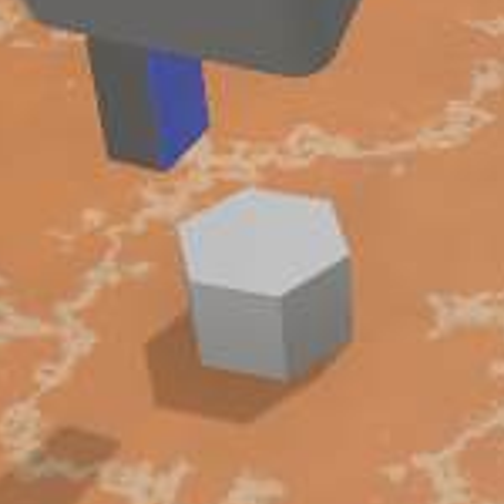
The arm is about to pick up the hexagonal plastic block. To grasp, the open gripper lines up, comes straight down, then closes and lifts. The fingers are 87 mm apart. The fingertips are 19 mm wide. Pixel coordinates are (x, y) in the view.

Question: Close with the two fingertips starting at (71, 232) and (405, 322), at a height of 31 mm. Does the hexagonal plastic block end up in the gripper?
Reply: No.
